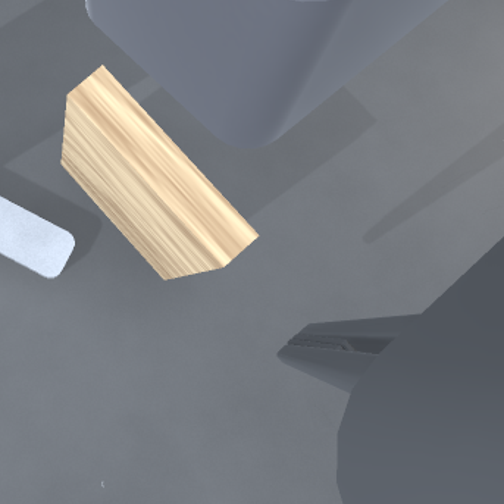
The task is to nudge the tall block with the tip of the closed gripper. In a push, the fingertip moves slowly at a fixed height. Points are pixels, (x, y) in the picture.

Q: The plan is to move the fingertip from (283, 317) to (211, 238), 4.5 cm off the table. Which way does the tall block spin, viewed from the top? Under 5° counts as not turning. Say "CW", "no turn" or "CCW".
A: no turn
